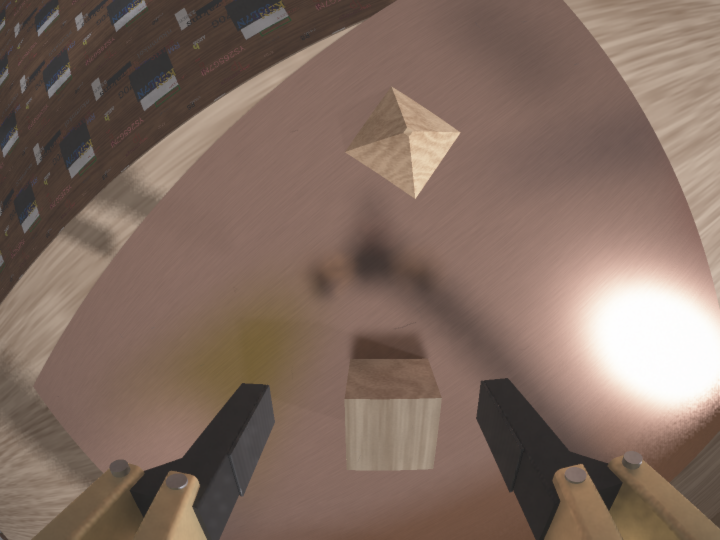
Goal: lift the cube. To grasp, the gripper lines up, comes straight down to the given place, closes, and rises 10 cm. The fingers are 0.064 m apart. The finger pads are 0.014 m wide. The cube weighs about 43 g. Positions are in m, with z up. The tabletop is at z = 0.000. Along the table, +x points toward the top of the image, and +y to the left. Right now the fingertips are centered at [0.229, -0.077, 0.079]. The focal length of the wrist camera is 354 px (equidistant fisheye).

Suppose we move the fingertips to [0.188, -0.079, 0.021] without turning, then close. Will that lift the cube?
Yes.
